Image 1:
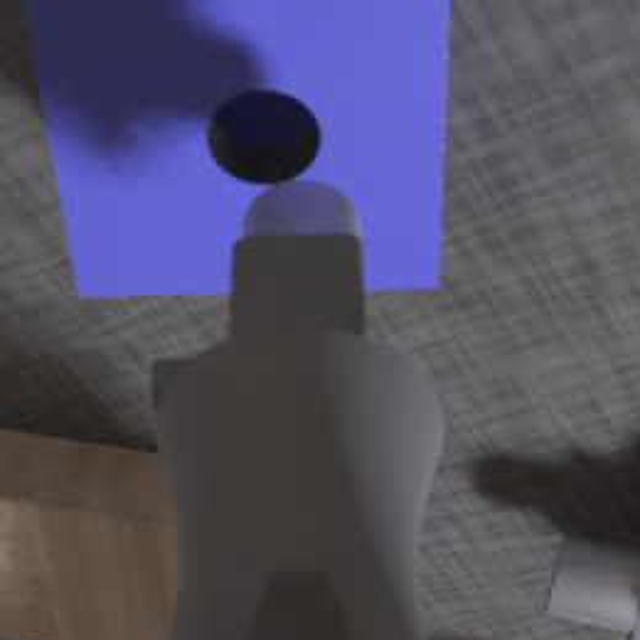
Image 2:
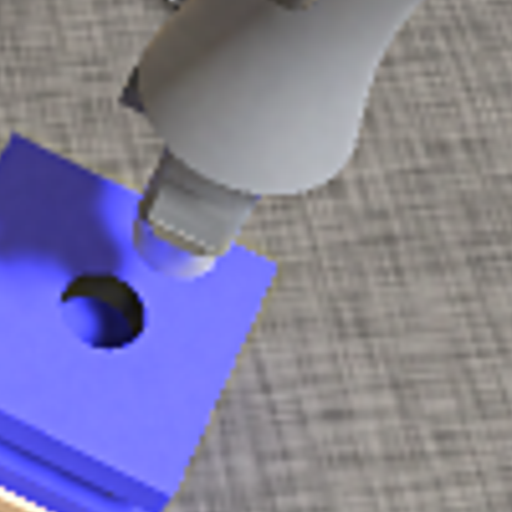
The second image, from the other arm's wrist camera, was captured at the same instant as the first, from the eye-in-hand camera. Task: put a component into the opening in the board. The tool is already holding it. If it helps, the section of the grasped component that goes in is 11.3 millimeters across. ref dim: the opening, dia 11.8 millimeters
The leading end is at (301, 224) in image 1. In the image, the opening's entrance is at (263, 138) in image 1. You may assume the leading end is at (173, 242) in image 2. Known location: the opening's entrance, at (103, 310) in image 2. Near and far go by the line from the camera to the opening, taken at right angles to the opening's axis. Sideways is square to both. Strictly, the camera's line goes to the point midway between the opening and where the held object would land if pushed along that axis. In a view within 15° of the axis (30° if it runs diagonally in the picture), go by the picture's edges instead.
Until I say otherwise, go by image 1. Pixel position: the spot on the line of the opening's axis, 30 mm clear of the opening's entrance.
(257, 346)

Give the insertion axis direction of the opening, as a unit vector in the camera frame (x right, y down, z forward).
[0.02, -0.82, 0.58]

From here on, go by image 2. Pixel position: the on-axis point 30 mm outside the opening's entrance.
(172, 171)

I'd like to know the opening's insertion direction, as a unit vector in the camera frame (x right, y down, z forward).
[-0.21, 0.39, 0.90]

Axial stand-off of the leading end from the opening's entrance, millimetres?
16.1 mm

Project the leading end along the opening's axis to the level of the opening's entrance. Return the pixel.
(136, 312)

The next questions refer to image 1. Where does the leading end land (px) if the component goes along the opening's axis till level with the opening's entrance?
(302, 118)

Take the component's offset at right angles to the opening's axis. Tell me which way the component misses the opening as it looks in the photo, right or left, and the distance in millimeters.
Right, 3.9 millimeters

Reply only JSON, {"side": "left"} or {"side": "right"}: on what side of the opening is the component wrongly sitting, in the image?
{"side": "right"}

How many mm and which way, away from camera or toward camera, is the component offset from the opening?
2.5 mm toward the camera.

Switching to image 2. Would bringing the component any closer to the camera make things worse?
No

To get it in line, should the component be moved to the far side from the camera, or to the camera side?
To the camera side, 2.3 mm.
